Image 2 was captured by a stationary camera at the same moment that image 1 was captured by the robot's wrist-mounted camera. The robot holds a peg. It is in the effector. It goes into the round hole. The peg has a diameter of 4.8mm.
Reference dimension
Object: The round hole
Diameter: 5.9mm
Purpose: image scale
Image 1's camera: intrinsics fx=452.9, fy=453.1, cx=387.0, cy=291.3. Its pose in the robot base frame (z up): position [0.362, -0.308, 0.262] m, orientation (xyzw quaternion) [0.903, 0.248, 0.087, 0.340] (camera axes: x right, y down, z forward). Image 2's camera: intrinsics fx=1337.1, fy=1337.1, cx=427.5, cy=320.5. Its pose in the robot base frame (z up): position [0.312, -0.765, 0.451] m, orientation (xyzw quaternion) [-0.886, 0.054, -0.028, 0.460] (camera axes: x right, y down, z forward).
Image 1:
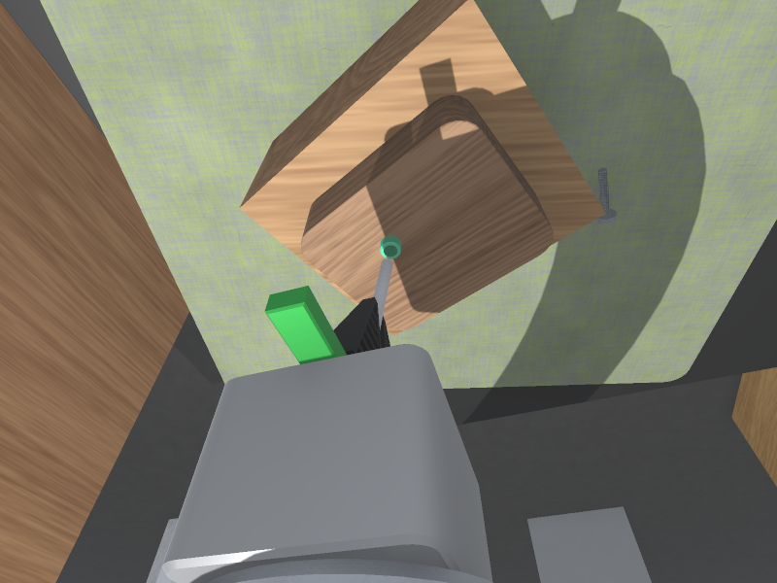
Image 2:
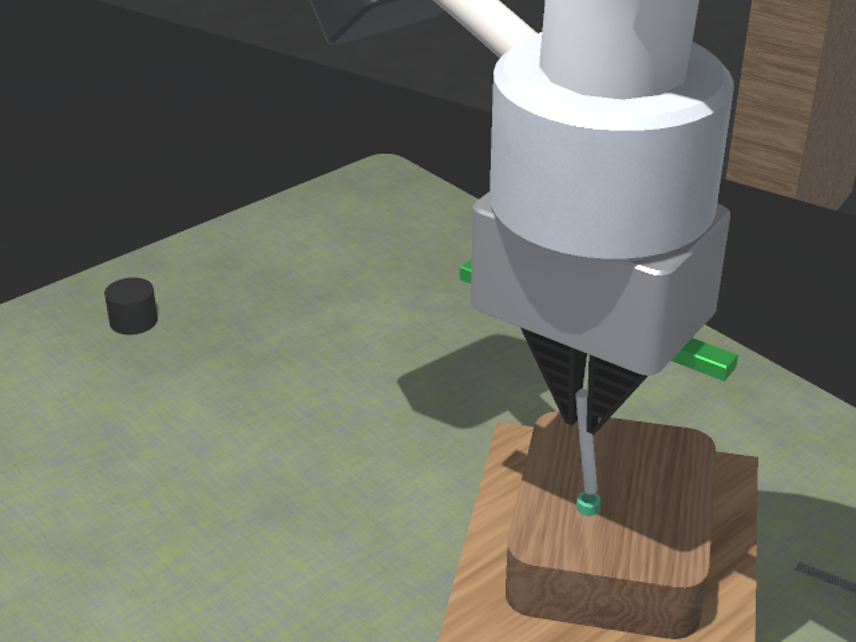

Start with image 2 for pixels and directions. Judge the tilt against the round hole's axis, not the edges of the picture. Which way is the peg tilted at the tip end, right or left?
Right
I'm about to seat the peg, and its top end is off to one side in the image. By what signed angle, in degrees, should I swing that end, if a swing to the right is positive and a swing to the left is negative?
8°
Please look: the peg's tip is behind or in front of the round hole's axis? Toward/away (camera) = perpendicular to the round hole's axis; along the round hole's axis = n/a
In front
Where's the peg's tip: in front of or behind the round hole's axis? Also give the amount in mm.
In front, 2.2 mm
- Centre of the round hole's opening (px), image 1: [390, 251]
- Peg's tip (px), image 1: [387, 263]
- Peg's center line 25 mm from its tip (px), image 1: [379, 300]
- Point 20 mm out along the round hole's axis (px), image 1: [390, 282]
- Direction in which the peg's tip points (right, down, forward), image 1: [0.12, -0.59, 0.80]
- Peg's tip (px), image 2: [590, 490]
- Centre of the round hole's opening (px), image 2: [588, 498]
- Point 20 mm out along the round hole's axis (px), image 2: [592, 457]
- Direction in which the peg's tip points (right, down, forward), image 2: [0.14, 0.81, 0.57]
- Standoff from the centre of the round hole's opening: 6.2 mm
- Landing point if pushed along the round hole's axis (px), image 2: [589, 502]
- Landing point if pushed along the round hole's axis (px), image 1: [387, 254]
